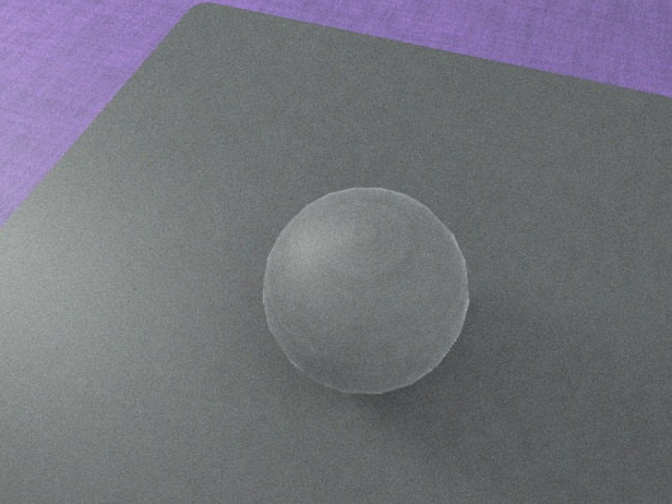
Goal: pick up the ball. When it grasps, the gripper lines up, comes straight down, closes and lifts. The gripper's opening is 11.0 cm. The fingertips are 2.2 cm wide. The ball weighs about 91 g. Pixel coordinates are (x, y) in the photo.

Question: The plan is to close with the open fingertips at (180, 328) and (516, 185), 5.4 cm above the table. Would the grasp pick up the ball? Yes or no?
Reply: No
